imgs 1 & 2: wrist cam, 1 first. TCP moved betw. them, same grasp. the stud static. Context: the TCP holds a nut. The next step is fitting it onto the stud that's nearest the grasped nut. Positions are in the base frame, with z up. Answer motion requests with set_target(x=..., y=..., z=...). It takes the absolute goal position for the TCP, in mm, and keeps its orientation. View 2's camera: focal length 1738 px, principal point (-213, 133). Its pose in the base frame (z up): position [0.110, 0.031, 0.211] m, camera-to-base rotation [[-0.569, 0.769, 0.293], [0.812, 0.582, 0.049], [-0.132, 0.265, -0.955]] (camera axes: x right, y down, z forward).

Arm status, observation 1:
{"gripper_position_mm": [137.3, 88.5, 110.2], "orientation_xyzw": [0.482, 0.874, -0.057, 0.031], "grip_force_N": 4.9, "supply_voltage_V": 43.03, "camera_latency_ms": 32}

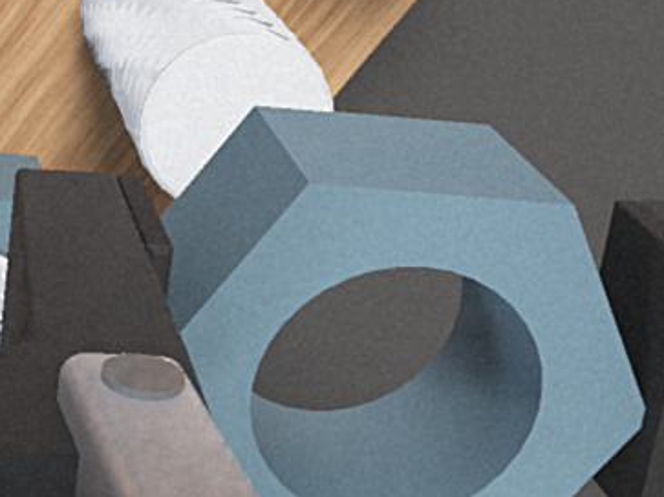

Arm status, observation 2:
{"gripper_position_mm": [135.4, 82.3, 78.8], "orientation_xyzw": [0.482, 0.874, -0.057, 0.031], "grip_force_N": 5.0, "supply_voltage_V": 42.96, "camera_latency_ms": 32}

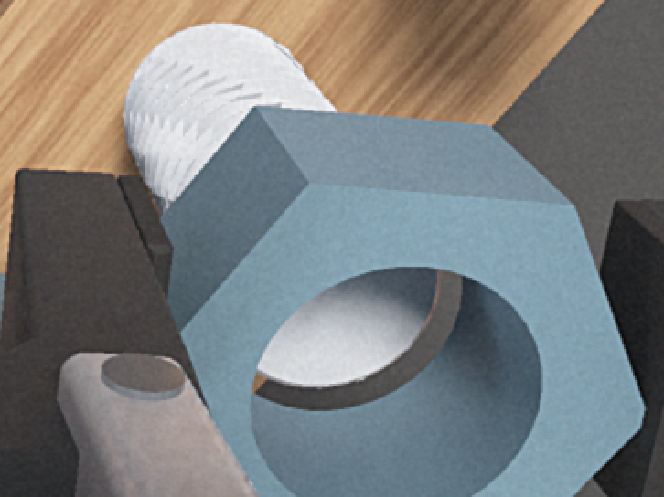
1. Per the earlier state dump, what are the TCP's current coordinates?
[135.4, 82.3, 78.8]
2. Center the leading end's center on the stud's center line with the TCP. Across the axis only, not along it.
set_target(x=135.4, y=82.4, z=78.8)
